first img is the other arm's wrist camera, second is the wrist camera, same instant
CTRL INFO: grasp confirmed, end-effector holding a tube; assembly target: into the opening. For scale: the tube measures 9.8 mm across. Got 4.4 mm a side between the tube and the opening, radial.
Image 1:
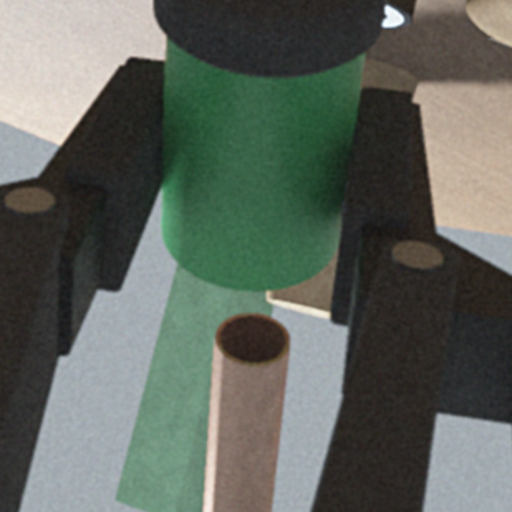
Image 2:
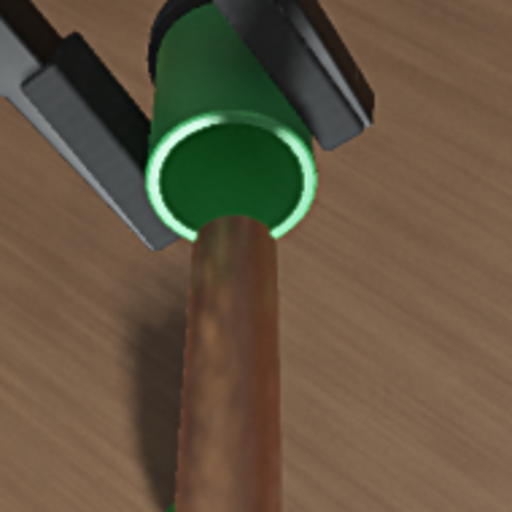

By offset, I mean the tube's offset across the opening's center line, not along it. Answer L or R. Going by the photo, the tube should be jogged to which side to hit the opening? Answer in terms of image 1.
L
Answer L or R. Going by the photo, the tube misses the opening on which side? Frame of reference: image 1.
R
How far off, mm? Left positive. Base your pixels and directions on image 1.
-1.5 mm
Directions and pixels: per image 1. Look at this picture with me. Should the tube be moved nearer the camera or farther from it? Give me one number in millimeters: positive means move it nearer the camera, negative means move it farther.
-1.8 mm
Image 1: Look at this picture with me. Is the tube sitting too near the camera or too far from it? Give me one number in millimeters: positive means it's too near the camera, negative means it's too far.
+1.8 mm
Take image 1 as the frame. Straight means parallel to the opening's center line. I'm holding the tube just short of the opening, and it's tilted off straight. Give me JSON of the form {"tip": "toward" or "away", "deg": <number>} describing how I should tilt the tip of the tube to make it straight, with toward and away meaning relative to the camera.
{"tip": "toward", "deg": 2}
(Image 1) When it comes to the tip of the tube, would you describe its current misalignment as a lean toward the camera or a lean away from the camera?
Away
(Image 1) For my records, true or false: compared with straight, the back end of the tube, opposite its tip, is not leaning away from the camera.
True
